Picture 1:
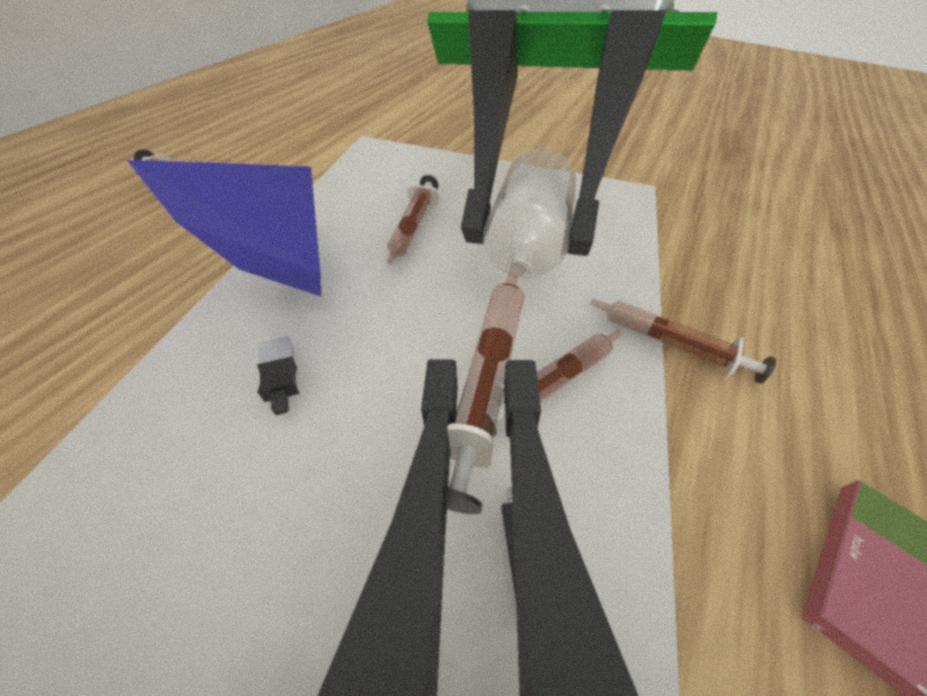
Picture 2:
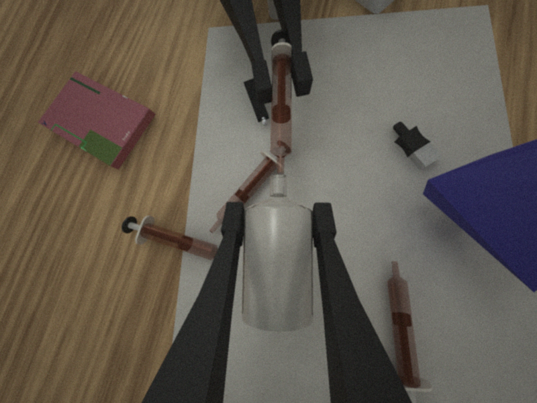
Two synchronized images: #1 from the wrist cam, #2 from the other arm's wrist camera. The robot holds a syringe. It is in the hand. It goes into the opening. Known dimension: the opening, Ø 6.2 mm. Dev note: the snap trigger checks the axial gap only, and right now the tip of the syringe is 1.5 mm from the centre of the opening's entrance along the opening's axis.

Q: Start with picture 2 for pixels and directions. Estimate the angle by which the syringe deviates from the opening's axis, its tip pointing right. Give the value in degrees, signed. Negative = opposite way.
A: 0
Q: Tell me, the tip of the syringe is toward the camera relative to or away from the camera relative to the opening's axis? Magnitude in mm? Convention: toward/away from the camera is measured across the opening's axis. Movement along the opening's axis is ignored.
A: away, 0.3 mm
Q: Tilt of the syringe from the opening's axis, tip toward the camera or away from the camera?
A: toward
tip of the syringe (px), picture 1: [514, 271]
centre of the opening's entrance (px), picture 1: [517, 269]
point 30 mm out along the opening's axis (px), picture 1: [504, 320]
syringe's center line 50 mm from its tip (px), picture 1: [487, 376]
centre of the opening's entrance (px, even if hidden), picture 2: [278, 176]
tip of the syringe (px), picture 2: [280, 173]
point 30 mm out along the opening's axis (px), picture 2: [278, 124]
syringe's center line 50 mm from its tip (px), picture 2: [281, 94]
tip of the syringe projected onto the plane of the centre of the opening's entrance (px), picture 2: [280, 176]
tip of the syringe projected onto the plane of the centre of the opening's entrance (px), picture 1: [514, 269]
